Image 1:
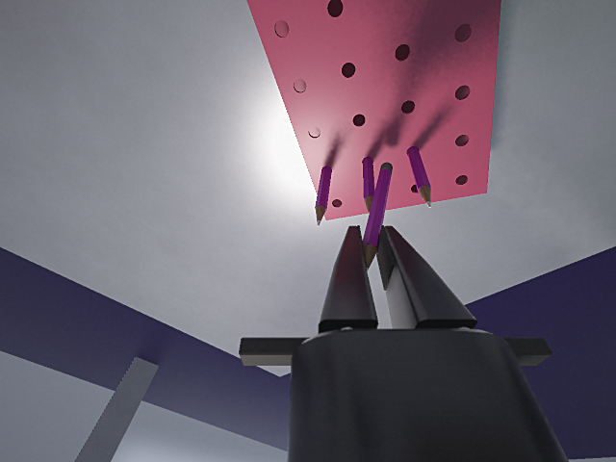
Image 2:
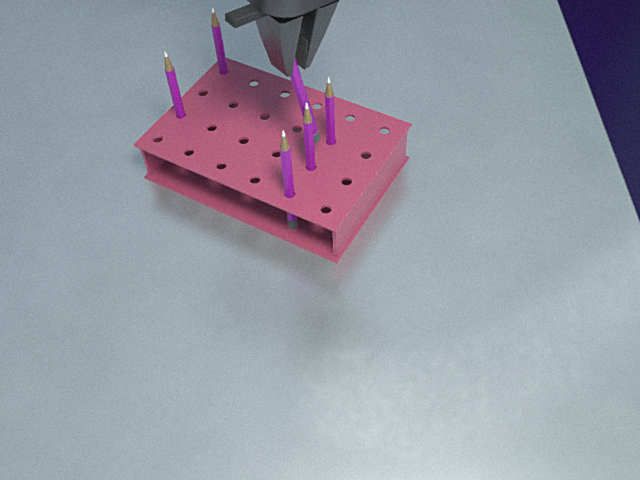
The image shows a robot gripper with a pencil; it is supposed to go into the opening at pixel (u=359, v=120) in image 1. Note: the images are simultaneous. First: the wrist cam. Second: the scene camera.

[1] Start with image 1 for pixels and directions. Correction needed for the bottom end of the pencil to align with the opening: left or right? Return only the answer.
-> Left

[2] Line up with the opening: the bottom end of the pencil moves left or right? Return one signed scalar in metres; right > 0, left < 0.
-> -0.0156

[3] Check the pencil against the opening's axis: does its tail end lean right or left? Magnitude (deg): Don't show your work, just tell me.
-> Left, 9°

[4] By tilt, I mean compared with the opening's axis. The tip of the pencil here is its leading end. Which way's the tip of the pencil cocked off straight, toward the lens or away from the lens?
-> Away

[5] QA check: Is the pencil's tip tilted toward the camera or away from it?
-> The tip is tilted 6° away from the camera.

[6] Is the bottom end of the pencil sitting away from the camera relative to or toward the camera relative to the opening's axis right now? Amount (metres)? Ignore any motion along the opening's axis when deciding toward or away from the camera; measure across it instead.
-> Away, 0.0286 m

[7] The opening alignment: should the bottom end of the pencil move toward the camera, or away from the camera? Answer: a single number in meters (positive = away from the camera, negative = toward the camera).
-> -0.0286
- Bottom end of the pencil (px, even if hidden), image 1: (386, 167)
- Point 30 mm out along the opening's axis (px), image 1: (359, 139)
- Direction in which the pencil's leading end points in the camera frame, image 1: [0.29, -0.59, 0.75]
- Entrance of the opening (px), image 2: (276, 153)
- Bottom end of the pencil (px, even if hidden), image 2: (316, 140)
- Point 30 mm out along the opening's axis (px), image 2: (273, 126)
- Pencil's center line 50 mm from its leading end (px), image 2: (301, 95)
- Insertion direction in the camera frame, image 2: [0.04, 0.61, 0.79]
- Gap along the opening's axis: 0.0175 m
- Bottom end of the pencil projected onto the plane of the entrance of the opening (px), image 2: (316, 155)
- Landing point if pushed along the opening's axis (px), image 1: (385, 155)

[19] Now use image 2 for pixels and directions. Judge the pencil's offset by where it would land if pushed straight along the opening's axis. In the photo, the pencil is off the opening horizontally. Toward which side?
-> The right side
